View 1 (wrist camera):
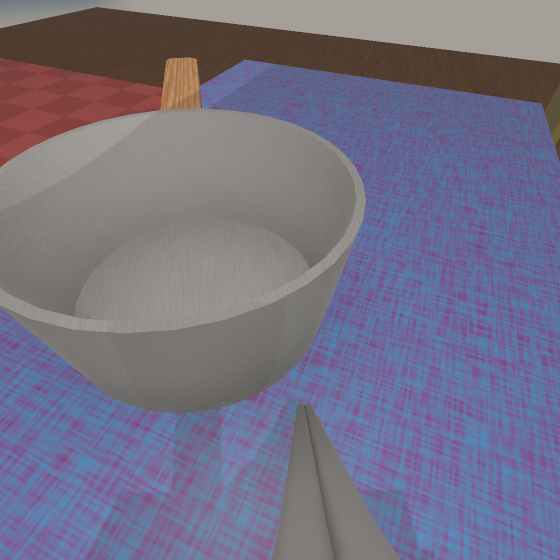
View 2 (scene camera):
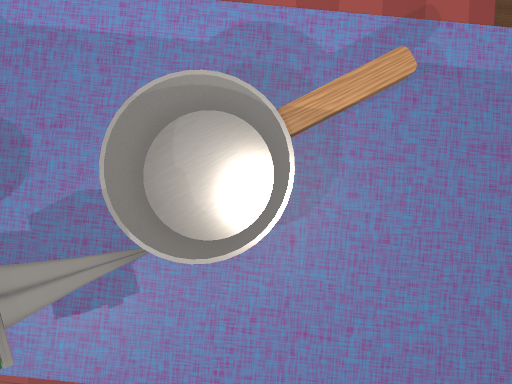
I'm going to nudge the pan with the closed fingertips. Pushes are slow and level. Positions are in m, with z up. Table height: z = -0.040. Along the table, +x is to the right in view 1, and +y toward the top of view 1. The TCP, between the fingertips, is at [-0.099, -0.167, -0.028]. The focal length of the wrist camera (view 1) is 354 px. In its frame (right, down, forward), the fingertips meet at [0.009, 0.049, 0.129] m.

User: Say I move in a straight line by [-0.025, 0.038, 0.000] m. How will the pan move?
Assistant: It slides along with almost no turn.

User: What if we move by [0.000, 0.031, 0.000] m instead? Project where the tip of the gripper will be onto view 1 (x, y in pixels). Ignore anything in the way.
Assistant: [300, 341]

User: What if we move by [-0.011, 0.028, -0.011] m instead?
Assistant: [273, 360]

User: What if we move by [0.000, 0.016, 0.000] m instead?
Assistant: [301, 373]

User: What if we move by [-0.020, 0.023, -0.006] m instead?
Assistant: [253, 365]
